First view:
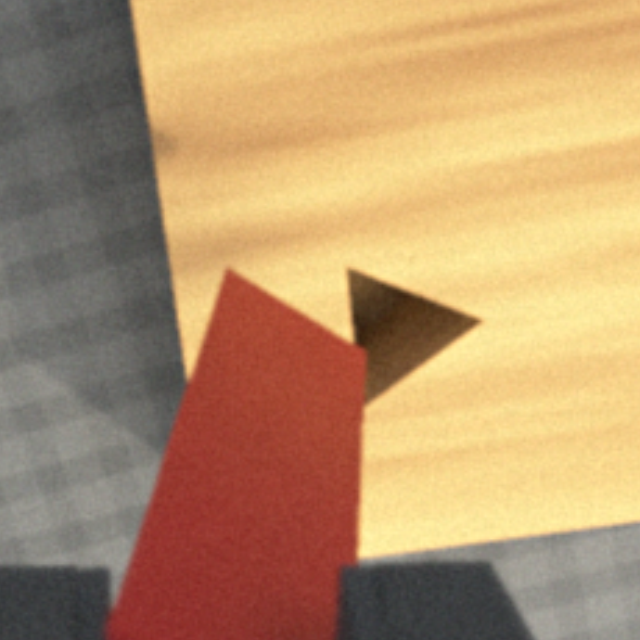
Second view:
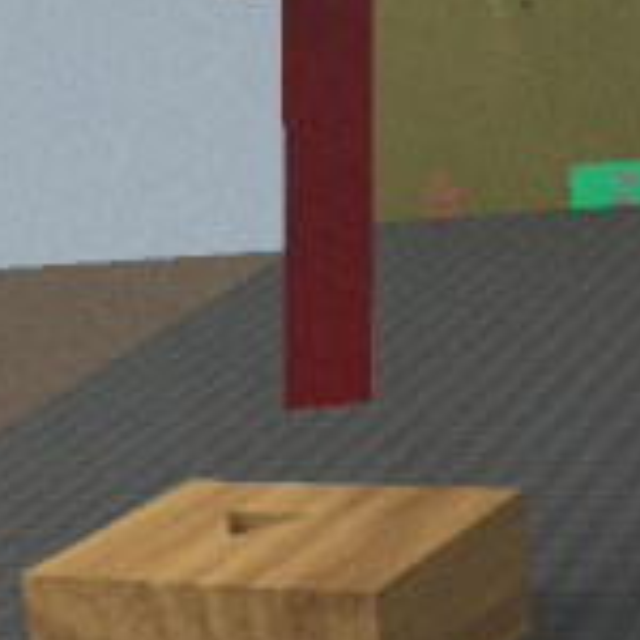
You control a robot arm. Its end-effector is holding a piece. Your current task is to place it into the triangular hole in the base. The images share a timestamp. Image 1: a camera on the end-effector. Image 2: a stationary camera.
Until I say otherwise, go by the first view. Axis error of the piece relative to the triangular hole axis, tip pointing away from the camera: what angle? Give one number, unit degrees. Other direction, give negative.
3

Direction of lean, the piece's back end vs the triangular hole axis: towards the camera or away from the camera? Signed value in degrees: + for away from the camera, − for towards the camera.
-3

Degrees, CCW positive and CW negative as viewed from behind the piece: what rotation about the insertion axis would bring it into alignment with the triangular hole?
9°

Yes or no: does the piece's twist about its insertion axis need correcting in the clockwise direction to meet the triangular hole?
No

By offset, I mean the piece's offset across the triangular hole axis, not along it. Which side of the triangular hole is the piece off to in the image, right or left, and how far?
Left, 16.9 mm

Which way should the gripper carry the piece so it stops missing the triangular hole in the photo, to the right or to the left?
It should carry it to the right.

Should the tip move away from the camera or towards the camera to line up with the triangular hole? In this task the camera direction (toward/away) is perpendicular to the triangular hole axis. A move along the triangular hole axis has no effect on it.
Away

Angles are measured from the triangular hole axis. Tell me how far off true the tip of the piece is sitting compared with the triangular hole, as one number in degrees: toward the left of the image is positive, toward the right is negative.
-5°

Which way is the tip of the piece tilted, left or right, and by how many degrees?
Right, 5 degrees
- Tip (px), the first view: [271, 348]
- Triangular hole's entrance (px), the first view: [396, 333]
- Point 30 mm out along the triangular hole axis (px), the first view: [421, 406]
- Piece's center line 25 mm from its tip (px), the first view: [259, 409]
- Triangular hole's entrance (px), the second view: [256, 521]
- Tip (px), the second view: [316, 402]
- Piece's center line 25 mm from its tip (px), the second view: [316, 290]
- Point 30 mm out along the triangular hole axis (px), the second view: [243, 391]
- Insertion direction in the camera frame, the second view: [0.15, 0.93, 0.34]
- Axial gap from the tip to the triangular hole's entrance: 22.8 mm
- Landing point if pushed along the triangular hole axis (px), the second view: [325, 499]
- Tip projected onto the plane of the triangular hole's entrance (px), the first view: [264, 297]
